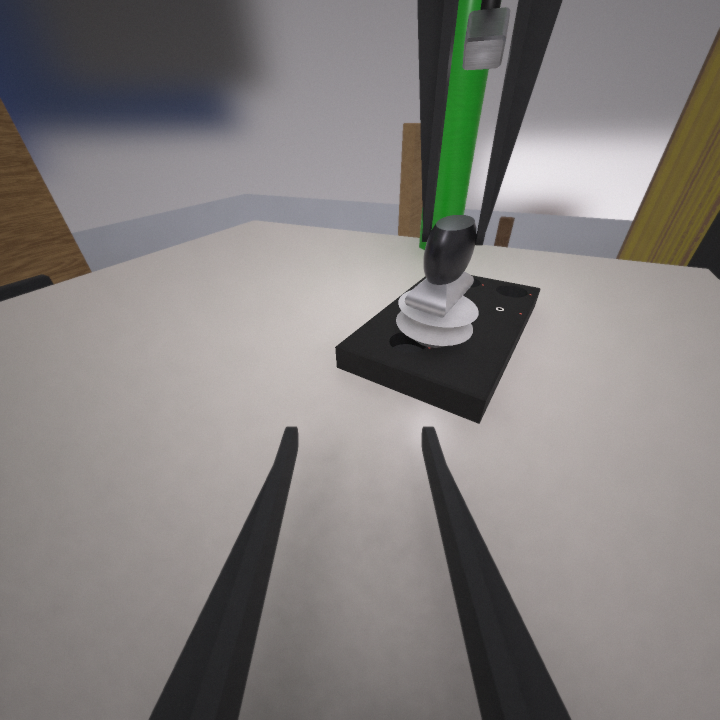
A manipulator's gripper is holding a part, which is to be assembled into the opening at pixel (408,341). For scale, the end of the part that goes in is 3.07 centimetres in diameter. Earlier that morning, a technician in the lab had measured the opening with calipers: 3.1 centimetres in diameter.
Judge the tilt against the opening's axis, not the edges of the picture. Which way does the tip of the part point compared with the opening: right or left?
Left
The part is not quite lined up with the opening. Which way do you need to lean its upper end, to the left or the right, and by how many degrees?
To the left, 4°
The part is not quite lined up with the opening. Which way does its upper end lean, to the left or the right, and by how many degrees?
To the right, 4°
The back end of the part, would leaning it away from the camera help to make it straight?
Yes
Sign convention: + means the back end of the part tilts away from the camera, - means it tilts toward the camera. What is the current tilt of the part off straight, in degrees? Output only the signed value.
-2
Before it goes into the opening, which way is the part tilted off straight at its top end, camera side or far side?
Camera side
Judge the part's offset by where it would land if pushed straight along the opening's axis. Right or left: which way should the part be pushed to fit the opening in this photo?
It should be pushed to the left.
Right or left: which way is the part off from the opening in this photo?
It's off to the right.
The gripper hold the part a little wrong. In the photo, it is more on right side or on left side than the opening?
Right side
